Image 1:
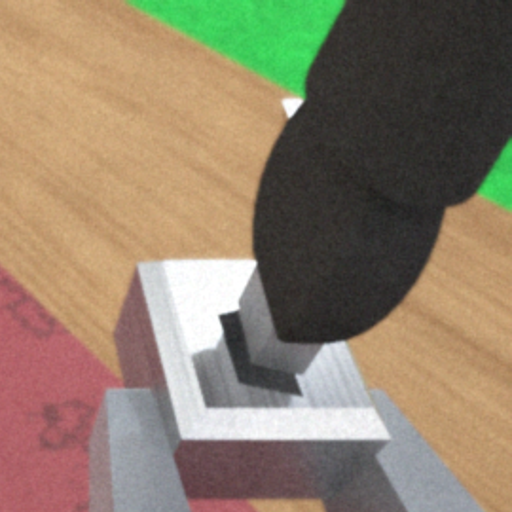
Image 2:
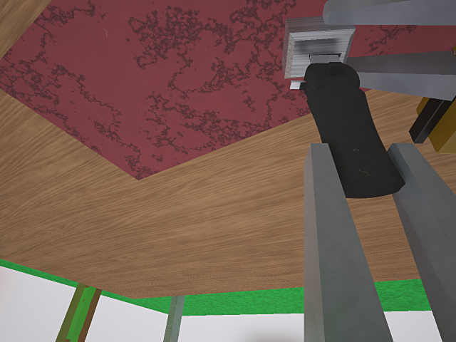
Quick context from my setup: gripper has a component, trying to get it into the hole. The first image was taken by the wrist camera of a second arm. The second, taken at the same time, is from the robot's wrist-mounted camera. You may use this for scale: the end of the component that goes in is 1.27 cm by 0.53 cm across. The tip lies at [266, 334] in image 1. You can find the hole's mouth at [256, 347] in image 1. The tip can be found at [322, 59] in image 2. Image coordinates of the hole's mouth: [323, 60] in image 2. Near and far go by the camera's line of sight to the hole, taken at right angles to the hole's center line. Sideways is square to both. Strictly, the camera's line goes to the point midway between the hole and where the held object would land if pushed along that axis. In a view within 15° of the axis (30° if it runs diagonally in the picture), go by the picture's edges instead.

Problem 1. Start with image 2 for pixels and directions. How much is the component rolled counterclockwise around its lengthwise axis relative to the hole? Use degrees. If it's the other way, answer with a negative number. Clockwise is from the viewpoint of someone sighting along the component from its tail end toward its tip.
-3
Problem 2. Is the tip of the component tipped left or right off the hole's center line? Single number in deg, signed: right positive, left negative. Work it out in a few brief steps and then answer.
Tip at [322, 59]
50 mm back along its center line: [350, 140]
If it were straight, that would be at [349, 138]
The difference has a component of 0.6 px right
At about 3.07 px/mm, that's 0.6 / 3.07 = 0.2 mm
Its tail end leans asin(0.2 / 50) = 0° that way
=> 0
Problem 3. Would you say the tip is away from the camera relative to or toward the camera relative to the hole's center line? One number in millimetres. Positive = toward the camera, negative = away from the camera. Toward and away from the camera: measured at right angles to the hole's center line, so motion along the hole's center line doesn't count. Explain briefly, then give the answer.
Image 2: tip at [322, 59], hole at [323, 60]
Image 1: tip at [266, 334], hole at [256, 347]
Let g be the gap along the axis, d the offset away from image 2's camera, and s the offset to the right in image 2
s ≈ -0.6 mm
In image 2 it looks -0.7 mm out along the axis: 0.58 g + 0.81 d = -0.7
In image 1 it looks 1.8 mm out along the axis: 0.74 g - 0.59 d - 0.31 s = 1.8
Solving: g = 0.9 mm, d = -1.5 mm
=> 1.5
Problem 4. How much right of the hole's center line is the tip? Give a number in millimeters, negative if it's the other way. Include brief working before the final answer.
Tip at [322, 59], hole at [323, 60]
Gap along the axis ≈ 0.9 mm
Pushed straight in, it lands at [321, 58]
Its miss has a component of 1.4 px left
Scale that way ≈ 2.36 px/mm
Offset = 1.4 / 2.36 = 0.6 mm
=> -0.6
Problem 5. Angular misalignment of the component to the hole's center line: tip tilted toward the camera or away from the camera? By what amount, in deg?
toward, 2°
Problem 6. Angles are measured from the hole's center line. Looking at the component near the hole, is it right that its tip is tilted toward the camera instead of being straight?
Yes
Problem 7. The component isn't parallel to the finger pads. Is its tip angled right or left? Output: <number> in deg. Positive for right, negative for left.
-1
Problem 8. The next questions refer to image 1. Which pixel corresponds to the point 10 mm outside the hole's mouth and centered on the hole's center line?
[293, 284]
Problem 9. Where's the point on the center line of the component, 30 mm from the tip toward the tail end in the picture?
[407, 89]
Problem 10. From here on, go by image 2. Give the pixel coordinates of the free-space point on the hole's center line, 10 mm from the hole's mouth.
[328, 73]
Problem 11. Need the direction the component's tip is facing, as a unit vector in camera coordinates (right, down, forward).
[-0.01, -0.82, 0.58]
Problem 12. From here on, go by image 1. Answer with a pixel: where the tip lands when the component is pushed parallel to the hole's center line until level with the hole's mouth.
[262, 339]
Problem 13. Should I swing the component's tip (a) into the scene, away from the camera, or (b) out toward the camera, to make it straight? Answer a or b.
b
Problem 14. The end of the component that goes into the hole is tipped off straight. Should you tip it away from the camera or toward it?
toward
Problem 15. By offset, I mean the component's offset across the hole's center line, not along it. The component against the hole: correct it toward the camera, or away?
toward the camera
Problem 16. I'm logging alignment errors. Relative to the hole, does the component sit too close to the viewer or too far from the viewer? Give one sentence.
It sits too far from the viewer.
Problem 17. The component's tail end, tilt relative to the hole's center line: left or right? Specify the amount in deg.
left, 1°
